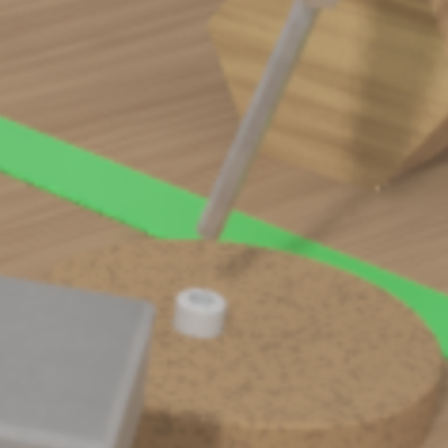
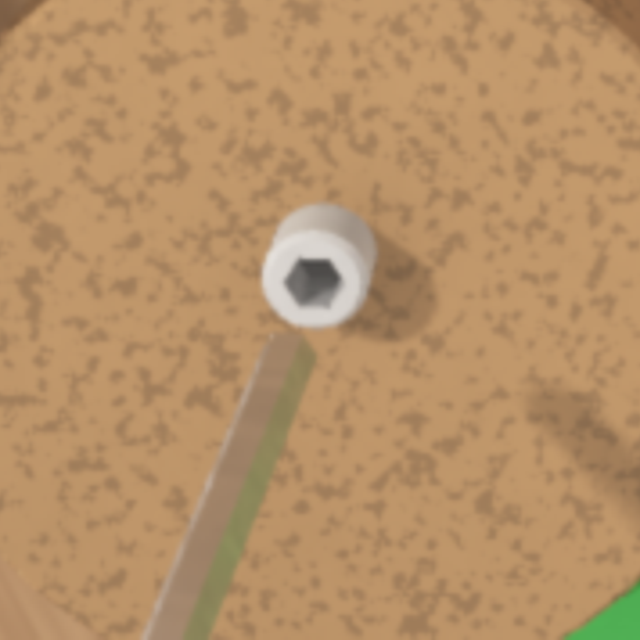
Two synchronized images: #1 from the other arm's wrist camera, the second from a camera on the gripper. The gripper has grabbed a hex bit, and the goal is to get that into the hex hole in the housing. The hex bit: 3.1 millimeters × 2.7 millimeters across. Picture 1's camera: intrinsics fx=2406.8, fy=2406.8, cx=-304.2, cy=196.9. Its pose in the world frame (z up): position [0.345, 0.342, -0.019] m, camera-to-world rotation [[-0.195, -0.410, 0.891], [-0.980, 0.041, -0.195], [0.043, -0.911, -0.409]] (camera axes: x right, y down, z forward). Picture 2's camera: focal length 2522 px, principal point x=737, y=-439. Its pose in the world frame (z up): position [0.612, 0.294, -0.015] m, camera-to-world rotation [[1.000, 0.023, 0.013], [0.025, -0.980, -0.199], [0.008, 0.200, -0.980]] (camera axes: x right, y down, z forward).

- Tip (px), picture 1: x=206, y=235
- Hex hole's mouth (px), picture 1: x=201, y=298
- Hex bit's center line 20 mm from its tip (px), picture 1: x=269, y=92
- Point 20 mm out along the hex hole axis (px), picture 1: x=223, y=148
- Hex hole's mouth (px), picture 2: x=314, y=283
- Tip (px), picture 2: x=291, y=350
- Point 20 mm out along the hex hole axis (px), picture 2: x=250, y=477
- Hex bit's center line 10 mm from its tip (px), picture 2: x=236, y=486
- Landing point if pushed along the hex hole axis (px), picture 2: x=315, y=274
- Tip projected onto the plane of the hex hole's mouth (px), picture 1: x=197, y=298
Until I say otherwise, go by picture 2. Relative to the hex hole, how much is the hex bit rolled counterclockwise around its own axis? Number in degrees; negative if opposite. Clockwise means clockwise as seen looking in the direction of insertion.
-1
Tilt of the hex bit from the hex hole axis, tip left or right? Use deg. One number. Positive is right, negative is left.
3
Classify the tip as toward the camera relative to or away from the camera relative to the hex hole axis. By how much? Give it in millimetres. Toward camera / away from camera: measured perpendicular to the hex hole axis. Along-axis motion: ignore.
0.5 mm toward
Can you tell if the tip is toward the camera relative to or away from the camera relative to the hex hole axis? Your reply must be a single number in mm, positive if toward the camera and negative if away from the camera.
0.5
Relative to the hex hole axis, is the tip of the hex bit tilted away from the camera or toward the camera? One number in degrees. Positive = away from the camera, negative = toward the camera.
-14
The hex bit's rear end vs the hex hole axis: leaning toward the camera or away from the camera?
Away
